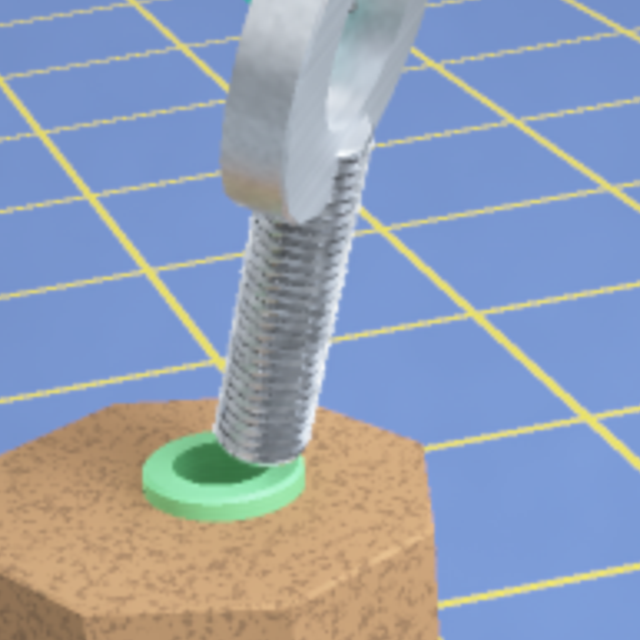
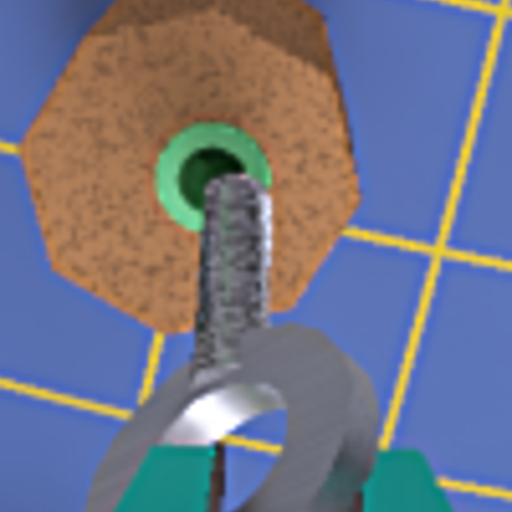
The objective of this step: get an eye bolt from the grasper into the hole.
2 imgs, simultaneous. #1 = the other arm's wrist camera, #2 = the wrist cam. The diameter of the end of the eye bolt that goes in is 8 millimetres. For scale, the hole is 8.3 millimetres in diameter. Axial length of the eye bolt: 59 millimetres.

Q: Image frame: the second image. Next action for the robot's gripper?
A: Swing the eye bolt's back end 4° to the left and 21° toward the viewer, pivoting on its tip. Shift the eye bolt 3 mm to the left and 1 mm toward the viewer. Then push it straight in.
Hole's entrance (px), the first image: (222, 462)
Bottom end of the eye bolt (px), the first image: (260, 435)
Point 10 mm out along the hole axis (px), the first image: (213, 353)
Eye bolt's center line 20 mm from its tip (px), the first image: (297, 251)
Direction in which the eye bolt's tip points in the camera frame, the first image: [-0.03, 0.75, 0.67]
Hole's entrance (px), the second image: (212, 180)
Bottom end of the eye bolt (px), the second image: (236, 199)
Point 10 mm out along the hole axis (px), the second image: (207, 203)
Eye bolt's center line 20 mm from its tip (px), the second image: (232, 312)
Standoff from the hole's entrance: 2 mm
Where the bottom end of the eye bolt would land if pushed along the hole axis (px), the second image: (237, 194)
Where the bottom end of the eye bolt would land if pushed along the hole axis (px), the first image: (262, 460)
